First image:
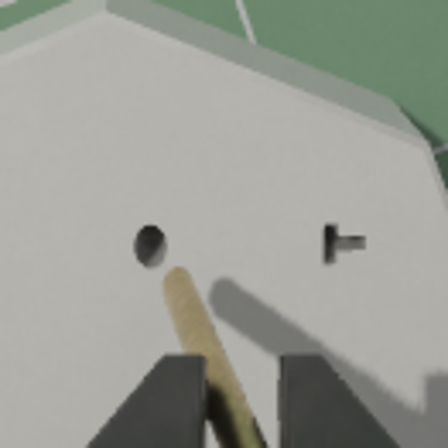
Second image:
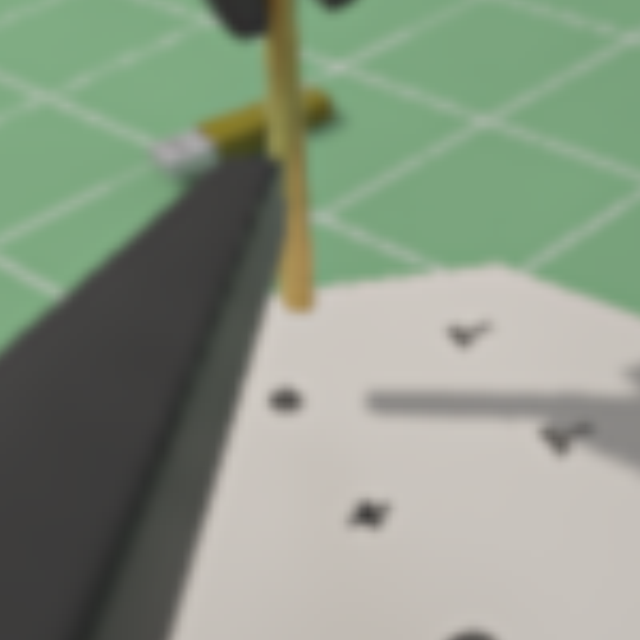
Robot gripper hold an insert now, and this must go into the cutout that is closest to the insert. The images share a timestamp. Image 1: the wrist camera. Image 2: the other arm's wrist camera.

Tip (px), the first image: [178, 289]
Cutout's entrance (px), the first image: [150, 247]
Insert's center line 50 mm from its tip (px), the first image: [229, 414]
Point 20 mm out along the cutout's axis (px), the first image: [151, 284]
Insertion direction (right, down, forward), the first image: [-0.07, -0.33, 0.94]
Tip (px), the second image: [298, 302]
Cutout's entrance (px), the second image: [287, 400]
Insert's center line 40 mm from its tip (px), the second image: [282, 59]
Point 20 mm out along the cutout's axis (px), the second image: [266, 292]
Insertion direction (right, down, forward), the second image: [0.10, 0.88, 0.46]
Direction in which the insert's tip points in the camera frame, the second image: [0.01, 0.91, 0.42]
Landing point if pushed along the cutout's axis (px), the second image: [315, 396]
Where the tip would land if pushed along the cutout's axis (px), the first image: [175, 256]
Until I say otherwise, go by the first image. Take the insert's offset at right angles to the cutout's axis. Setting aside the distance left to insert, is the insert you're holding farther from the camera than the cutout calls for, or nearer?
Farther
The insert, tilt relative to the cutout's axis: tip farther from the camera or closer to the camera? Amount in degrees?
Closer, 0.4 degrees
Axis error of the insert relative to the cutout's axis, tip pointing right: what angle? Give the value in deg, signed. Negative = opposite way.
-5.9
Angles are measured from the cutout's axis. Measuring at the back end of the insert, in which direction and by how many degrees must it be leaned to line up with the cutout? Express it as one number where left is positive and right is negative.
+5.9°
